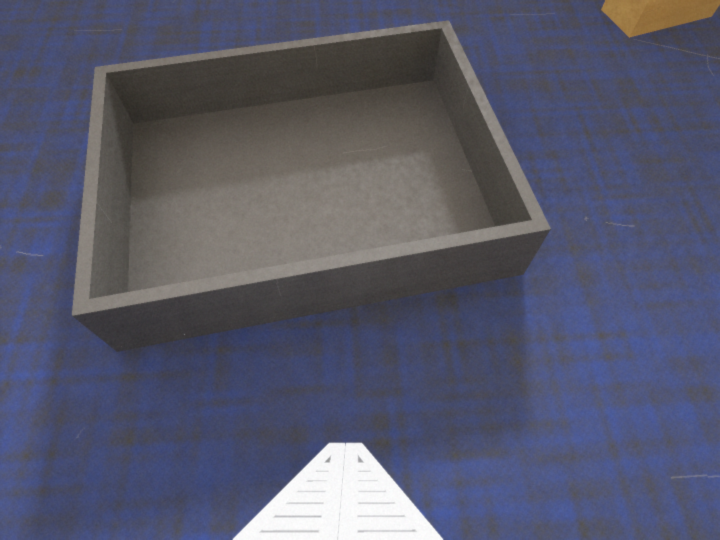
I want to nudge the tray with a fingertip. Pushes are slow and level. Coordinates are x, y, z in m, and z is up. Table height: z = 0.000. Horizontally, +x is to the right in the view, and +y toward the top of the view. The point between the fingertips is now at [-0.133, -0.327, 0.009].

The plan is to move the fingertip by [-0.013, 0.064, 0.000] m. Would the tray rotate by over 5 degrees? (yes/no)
no
